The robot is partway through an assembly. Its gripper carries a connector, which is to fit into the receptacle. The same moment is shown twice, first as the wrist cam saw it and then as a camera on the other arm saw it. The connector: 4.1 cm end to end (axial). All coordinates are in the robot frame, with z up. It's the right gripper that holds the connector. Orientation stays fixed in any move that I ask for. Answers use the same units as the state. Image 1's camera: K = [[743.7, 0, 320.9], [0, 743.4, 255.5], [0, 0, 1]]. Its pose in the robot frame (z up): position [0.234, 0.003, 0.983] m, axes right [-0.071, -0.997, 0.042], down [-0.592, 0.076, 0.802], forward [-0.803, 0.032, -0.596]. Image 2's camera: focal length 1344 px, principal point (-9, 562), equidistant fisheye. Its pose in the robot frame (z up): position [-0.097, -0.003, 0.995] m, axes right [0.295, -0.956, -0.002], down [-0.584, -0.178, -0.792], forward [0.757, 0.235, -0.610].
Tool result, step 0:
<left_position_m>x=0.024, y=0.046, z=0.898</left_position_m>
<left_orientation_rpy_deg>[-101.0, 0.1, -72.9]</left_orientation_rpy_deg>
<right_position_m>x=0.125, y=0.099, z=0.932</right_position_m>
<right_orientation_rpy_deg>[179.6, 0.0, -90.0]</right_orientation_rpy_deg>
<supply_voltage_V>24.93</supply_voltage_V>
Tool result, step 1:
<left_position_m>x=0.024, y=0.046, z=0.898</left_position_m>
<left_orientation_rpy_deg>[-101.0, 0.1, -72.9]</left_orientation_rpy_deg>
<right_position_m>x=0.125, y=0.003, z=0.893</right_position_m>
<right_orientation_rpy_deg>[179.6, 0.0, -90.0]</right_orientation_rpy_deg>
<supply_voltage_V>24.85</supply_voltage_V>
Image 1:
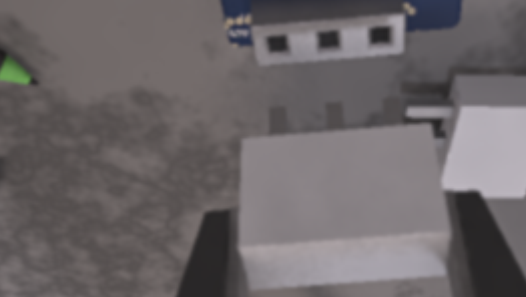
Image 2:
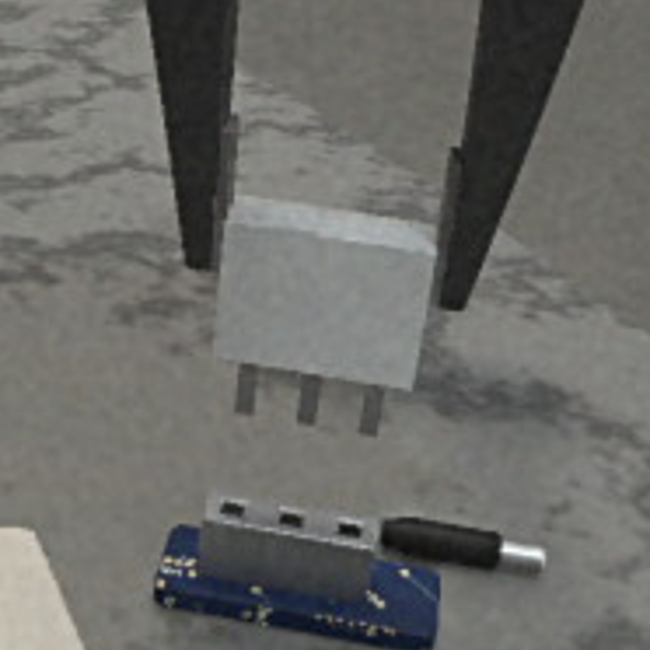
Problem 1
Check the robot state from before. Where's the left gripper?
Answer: x=0.024, y=0.046, z=0.898
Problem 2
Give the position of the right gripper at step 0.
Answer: x=0.125, y=0.099, z=0.932
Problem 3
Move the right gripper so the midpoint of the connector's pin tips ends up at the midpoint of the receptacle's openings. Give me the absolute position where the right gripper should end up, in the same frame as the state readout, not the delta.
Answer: x=0.125, y=0.003, z=0.870
